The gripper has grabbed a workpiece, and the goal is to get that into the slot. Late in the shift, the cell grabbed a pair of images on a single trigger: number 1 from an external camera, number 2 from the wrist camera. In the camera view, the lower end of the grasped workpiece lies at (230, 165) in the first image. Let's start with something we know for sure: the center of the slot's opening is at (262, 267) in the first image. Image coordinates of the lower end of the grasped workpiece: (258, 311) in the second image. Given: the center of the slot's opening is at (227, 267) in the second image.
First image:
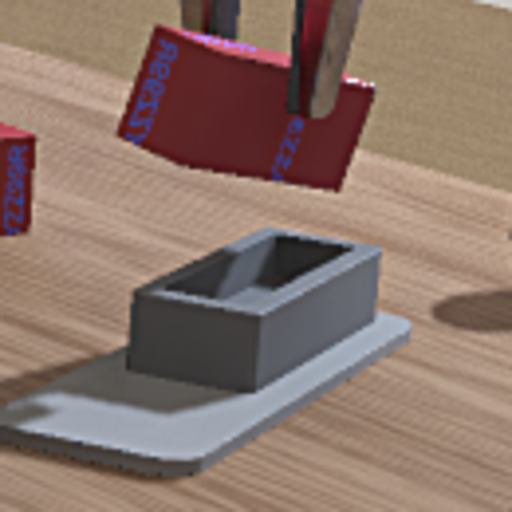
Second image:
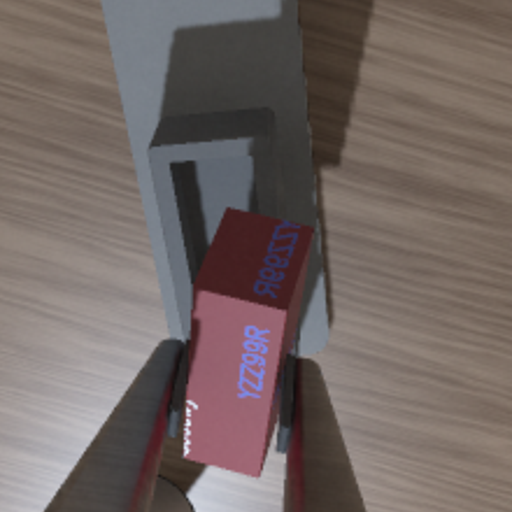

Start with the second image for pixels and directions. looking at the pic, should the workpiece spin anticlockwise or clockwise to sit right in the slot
anticlockwise
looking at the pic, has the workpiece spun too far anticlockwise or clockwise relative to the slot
clockwise
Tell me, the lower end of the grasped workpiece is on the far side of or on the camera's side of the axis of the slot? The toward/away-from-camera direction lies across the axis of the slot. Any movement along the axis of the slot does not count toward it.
Camera's side
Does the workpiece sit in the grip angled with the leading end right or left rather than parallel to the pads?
Right
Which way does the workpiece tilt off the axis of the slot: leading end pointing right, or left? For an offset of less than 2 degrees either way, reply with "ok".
Right
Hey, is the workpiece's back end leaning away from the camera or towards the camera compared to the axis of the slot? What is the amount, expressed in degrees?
Away, 13.8 degrees
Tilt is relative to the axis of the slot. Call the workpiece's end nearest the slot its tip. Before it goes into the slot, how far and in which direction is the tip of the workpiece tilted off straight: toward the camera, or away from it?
13.8° toward the camera
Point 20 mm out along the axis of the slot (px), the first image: (271, 164)
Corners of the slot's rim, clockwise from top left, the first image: (159, 289), (276, 233), (357, 247), (246, 305)
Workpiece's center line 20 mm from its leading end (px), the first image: (267, 65)
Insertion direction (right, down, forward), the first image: [-0.10, 0.98, 0.16]
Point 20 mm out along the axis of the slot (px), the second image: (217, 318)
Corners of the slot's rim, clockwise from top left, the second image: (168, 162), (251, 155), (279, 361), (206, 365)
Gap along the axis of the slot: 18.4 mm
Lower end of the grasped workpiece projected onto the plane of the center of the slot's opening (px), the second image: (263, 264)
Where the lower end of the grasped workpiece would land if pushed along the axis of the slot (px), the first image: (223, 260)
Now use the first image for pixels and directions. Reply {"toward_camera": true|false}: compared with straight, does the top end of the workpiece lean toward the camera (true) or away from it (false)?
{"toward_camera": false}
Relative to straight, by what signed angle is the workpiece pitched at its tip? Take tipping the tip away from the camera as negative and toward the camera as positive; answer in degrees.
+5.5°
